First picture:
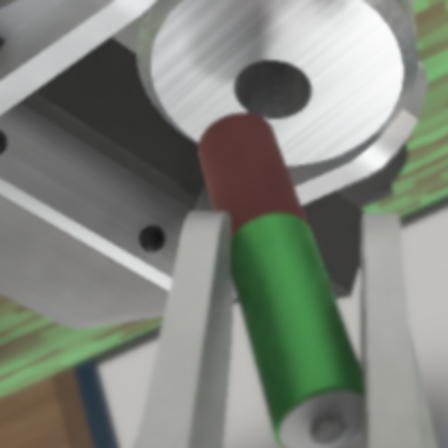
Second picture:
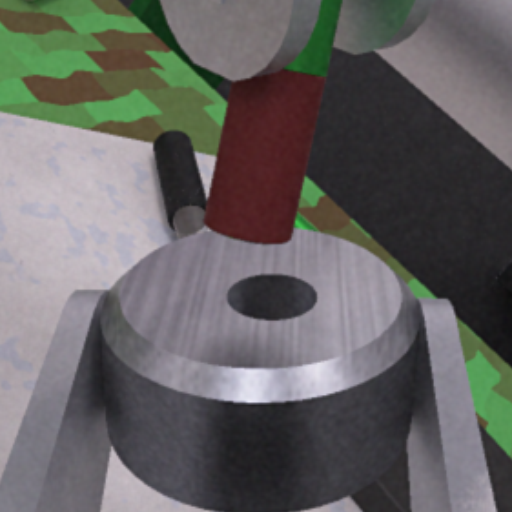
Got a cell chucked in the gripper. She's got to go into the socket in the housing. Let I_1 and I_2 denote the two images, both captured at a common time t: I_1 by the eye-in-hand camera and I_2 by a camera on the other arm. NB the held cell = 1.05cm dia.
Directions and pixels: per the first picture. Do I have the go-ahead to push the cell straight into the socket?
Not yet. Swing the cell's tail end 16° left and 5° to the far side, pivoting on its tip. Move the cell 0.0043 m right and 0.0008 m to the near side. Then push it straight in.
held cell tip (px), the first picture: [236, 141]
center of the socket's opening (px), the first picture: [273, 90]
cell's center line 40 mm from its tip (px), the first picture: [315, 389]
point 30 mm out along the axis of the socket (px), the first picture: [257, 255]
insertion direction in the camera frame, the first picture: [0.00, -0.59, 0.80]
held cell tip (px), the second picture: [246, 232]
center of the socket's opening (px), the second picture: [272, 296]
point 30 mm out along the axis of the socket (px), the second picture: [275, 61]
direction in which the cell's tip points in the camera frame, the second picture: [-0.21, 0.97, 0.09]
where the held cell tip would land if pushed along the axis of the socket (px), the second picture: [246, 309]
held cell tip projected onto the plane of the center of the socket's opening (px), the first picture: [242, 91]

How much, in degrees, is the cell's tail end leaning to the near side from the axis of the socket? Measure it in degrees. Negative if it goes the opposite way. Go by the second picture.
-13

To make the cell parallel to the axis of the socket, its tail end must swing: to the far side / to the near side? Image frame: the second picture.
near side

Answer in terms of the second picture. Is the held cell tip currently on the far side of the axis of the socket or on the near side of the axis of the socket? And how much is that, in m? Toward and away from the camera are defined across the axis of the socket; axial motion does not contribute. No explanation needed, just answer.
near side, 0.0031 m

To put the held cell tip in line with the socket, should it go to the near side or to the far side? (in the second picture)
far side

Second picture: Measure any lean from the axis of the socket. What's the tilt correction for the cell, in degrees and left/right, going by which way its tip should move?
11° right

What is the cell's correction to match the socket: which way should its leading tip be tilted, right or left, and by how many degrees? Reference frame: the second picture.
Right, 11 degrees
